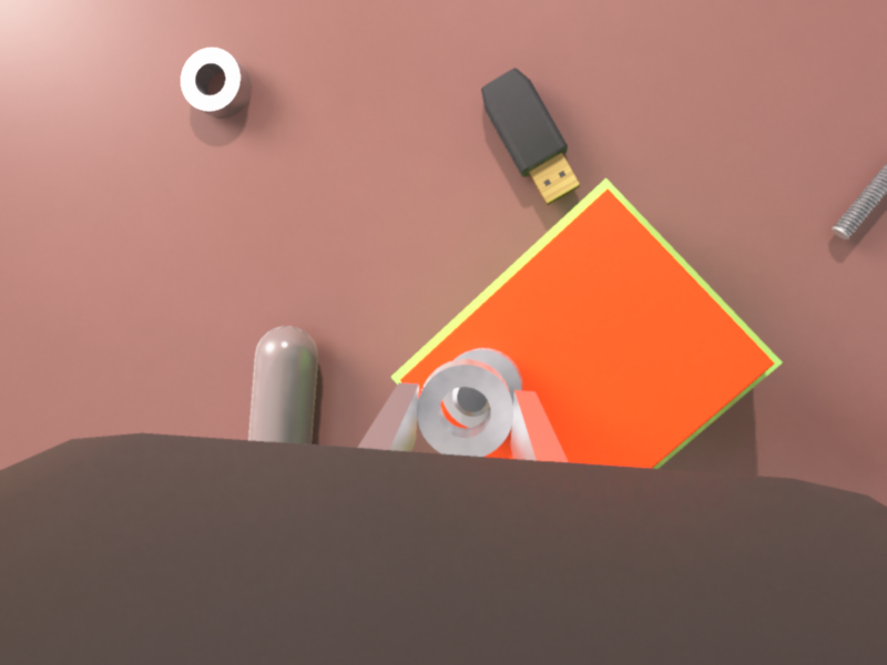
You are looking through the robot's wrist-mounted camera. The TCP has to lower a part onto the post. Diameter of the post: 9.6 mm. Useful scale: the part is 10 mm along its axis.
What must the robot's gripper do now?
Tilt the part's back end 6° to the left and 5° toward the top of the picture, pivoting on its leading end. Move the part 1.2 mm to the right and 1.4 mm toward the top of the picture. Then guide it straight on.
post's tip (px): (472, 397)
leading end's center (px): (465, 404)
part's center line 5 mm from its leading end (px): (465, 408)
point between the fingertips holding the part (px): (464, 414)
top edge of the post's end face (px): (472, 381)
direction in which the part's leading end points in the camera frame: [0.04, -0.09, 0.99]
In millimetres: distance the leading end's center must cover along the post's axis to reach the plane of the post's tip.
Hard to tell from nearly end-on: roughly 0 to 10 mm. A side view would settle it.
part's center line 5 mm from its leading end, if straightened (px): (462, 406)
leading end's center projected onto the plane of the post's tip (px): (466, 403)
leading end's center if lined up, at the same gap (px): (470, 398)
